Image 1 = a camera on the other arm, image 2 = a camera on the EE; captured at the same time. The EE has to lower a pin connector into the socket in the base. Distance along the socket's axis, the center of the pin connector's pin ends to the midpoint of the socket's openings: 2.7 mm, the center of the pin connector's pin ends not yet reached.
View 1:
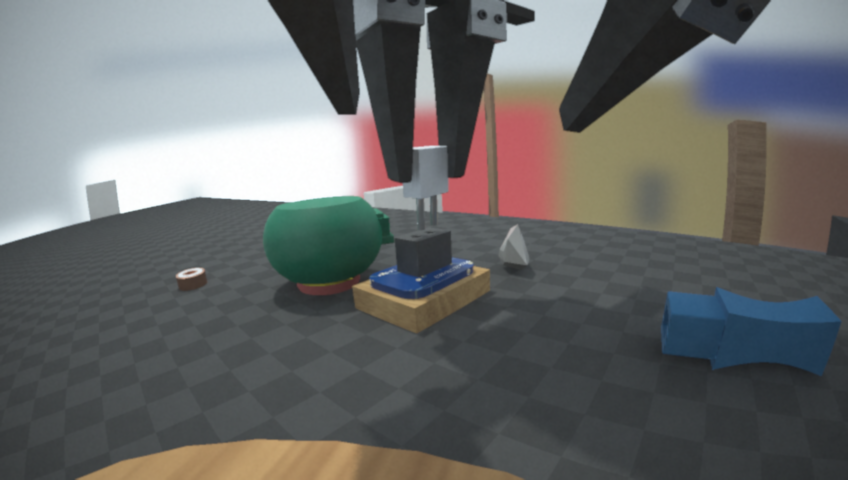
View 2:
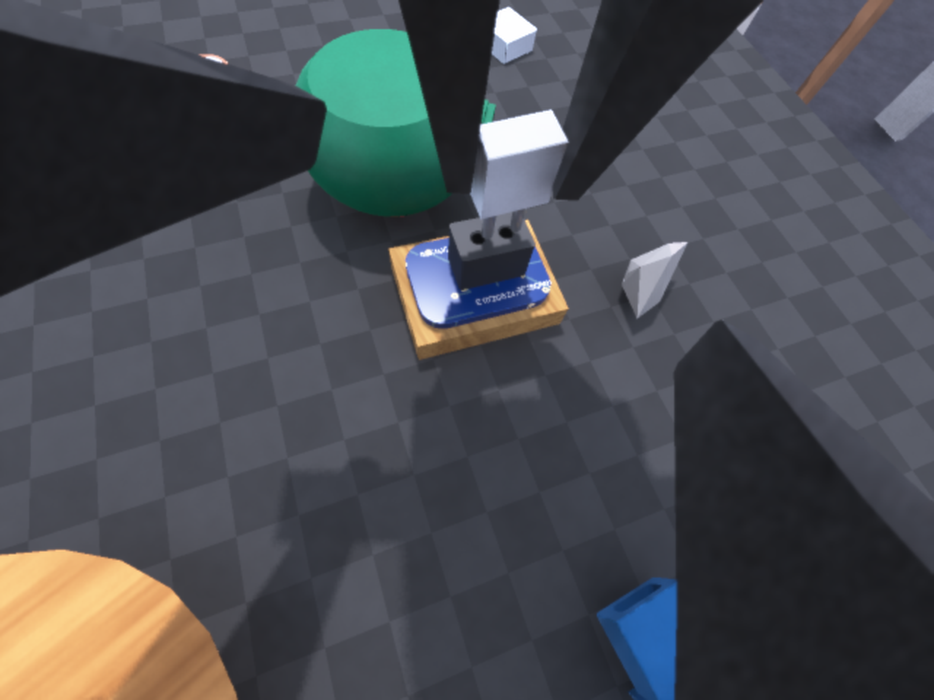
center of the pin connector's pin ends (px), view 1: [428, 226]
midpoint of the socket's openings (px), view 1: [423, 233]
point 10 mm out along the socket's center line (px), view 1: [421, 209]
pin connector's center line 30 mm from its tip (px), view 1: [424, 152]
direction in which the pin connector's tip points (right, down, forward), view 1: [0.04, 0.95, 0.29]
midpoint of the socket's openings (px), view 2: [492, 234]
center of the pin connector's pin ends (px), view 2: [501, 230]
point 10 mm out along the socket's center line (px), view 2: [497, 209]
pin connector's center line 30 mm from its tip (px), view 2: [519, 140]
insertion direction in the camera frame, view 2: [-0.07, 0.41, 0.91]
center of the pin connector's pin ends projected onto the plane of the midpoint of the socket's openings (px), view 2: [500, 236]
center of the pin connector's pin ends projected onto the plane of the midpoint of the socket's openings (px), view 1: [428, 233]
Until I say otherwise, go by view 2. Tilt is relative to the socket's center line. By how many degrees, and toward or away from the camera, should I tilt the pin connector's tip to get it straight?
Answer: 4 degrees, toward the camera.
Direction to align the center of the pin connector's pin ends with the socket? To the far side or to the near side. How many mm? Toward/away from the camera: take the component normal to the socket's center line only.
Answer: far side, 0.1 mm
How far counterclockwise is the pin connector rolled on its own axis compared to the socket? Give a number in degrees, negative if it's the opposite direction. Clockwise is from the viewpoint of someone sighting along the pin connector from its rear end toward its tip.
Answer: 1
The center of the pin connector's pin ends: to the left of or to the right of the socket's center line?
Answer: right
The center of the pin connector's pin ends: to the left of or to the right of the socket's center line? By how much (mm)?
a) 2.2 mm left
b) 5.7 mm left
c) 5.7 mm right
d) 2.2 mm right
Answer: d
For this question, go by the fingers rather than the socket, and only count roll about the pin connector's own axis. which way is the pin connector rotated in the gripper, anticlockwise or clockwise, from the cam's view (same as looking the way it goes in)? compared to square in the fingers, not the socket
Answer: anticlockwise
